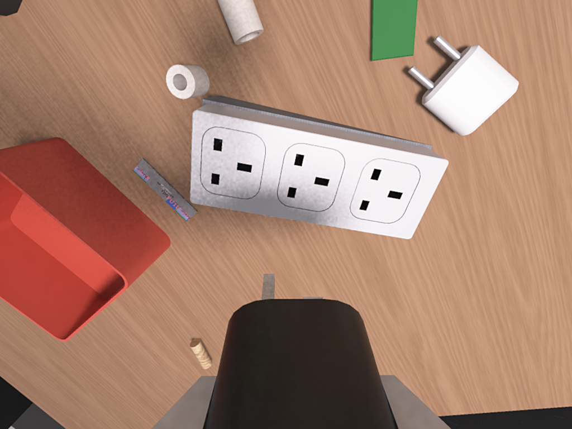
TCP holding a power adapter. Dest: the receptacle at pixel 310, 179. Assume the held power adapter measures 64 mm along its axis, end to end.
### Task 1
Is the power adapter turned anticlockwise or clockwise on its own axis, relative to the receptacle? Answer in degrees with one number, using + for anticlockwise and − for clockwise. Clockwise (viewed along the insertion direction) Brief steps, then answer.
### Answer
Across its tip, its midline runs from (265, 299) to (322, 299)
Matched to the receptacle, that would run from (265, 295) to (321, 303)
So it's rolled about 11° anticlockwise
Answer: 11
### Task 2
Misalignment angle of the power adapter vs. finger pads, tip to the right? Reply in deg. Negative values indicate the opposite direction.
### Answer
0
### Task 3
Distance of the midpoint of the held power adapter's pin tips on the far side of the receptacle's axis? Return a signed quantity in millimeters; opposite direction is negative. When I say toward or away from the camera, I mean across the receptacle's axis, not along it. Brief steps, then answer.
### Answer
Tip at (294, 299), receptacle at (310, 179)
Gap along the axis ≈ 82.0 mm
Pushed straight in, it lands at (290, 205)
Its miss has a component of 23.8 px further from the camera
Scale that way ≈ 1.41 px/mm
Offset = 23.8 / 1.41 = 16.9 mm
Answer: 16.9
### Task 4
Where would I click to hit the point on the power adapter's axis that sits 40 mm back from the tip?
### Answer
(297, 409)
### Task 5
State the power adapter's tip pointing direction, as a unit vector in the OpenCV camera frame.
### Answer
[0.00, -0.49, 0.87]
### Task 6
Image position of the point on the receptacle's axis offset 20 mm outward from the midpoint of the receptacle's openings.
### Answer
(312, 192)
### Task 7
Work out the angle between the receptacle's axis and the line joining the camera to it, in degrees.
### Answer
23°
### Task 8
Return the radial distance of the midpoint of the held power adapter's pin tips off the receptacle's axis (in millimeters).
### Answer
22.2 mm
